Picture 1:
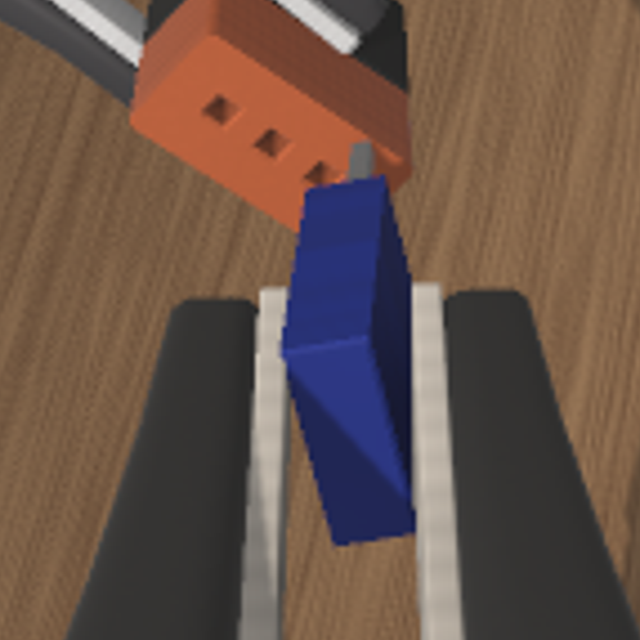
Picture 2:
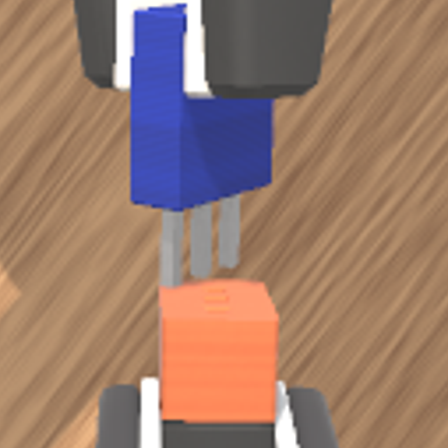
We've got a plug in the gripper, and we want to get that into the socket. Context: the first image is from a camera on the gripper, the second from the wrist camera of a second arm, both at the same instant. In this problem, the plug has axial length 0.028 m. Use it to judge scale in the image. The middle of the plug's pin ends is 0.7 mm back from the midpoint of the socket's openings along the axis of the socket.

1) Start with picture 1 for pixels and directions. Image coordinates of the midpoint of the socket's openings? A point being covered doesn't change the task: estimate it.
[272, 146]
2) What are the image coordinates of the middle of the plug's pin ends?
[376, 204]
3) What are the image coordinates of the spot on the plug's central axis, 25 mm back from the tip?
[353, 419]
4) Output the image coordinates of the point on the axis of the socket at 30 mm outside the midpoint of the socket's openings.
[257, 429]
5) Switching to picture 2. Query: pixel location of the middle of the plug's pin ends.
[200, 275]
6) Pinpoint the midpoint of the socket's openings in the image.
[215, 298]
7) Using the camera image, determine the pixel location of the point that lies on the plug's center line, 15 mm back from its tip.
[203, 132]
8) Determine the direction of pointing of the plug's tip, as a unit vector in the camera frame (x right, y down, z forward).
[-0.01, 0.96, 0.29]
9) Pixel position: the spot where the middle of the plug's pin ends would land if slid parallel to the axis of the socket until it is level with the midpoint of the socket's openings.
[200, 281]
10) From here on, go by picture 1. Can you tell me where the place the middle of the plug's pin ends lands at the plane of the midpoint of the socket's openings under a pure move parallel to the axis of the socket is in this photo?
[376, 198]
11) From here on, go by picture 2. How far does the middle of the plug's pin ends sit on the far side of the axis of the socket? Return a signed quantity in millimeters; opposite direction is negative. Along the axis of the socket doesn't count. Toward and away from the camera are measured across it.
10
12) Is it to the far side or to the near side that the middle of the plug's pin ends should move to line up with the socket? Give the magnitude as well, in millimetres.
Near side, 10 mm
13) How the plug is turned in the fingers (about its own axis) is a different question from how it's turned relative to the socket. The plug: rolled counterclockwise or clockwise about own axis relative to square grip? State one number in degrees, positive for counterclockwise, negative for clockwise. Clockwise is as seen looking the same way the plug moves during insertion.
12.5
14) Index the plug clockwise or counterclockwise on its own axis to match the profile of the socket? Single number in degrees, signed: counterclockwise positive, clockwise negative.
37.8
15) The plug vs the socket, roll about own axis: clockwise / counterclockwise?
Clockwise
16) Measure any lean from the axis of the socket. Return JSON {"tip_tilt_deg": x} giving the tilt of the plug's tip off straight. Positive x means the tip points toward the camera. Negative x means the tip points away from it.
{"tip_tilt_deg": -5.8}
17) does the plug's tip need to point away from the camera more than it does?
no
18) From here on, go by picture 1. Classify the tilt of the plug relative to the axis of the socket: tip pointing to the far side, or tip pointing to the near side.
Far side
